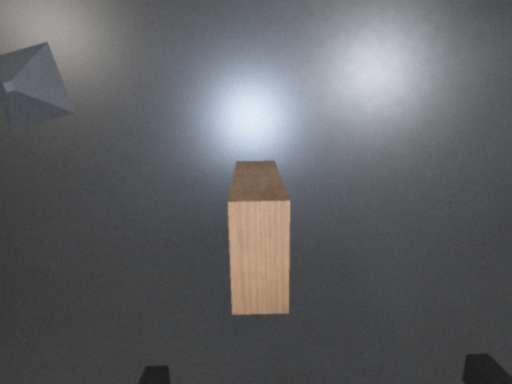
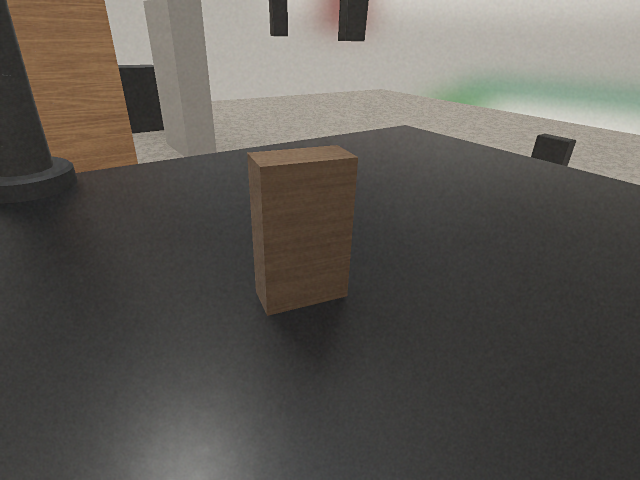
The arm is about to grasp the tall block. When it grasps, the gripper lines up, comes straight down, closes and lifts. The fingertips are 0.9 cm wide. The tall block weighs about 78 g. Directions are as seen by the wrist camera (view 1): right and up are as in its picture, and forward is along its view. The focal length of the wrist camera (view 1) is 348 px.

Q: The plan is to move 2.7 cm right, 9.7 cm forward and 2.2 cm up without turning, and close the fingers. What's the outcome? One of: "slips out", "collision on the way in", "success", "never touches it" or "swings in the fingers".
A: collision on the way in

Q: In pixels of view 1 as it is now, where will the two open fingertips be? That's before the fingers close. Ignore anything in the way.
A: [259, 248] and [409, 243]

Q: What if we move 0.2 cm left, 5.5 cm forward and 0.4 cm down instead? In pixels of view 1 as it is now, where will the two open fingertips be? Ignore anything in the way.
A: [196, 321] and [387, 314]
